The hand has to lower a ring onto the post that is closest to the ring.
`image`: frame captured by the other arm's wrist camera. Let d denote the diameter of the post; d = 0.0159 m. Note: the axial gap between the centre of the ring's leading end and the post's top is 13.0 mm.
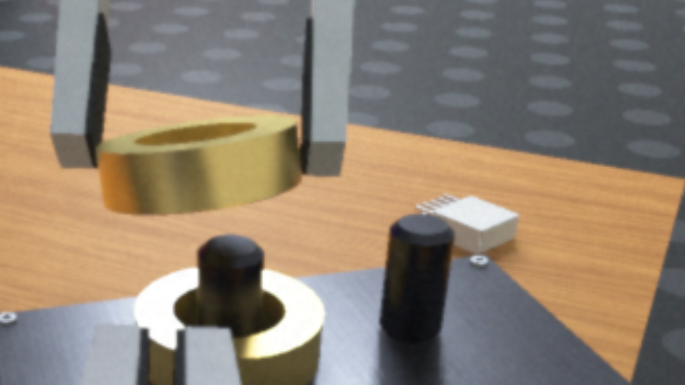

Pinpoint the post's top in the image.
(230, 245)

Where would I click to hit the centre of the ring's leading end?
(202, 191)

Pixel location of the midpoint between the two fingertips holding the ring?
(197, 155)

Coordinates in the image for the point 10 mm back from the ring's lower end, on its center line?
(197, 148)

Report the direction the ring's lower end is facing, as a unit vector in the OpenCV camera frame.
[0.13, 0.94, 0.31]

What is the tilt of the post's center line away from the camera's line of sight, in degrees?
64.2°

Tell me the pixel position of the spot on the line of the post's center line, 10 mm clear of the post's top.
(231, 205)

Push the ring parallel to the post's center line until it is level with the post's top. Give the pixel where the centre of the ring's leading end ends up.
(202, 243)

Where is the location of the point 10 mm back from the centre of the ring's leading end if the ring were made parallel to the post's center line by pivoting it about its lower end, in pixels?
(203, 150)

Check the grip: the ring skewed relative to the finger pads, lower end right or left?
Right

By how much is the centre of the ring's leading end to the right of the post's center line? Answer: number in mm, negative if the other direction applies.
-6.7

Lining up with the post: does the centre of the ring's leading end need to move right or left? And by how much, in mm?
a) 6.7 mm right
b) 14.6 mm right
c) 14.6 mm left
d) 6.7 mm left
a

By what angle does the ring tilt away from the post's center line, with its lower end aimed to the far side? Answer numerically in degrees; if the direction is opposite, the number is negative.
-12.3

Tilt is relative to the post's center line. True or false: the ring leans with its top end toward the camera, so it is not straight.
False

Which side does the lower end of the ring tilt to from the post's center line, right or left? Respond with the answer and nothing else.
Right

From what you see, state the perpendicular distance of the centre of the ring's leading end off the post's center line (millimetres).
6.7 mm
